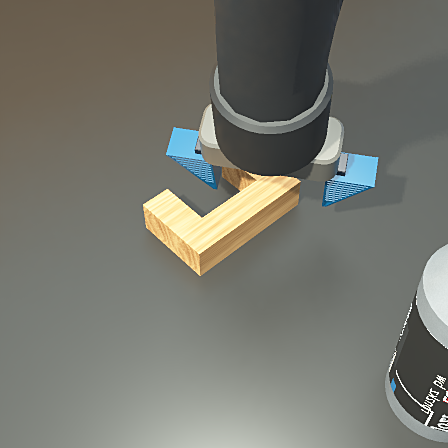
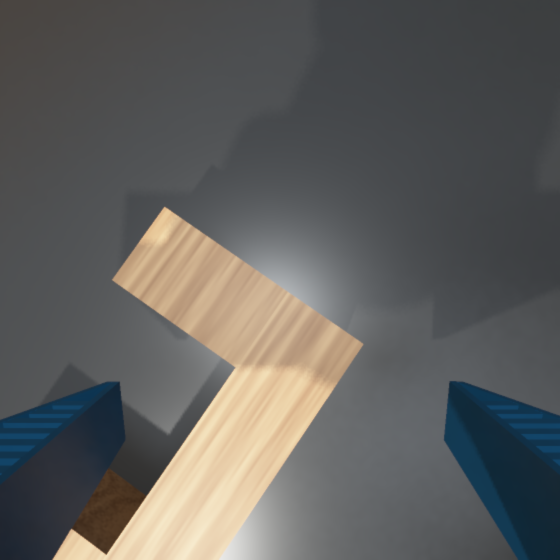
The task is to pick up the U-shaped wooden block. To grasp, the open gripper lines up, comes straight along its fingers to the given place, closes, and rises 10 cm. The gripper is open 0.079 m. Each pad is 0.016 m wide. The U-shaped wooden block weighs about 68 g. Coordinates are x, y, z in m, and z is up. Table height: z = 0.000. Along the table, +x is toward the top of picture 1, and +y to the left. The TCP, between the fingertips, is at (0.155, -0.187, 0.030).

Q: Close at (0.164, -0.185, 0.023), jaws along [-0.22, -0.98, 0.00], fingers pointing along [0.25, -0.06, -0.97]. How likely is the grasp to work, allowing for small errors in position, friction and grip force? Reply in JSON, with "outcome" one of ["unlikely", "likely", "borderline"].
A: {"outcome": "borderline"}
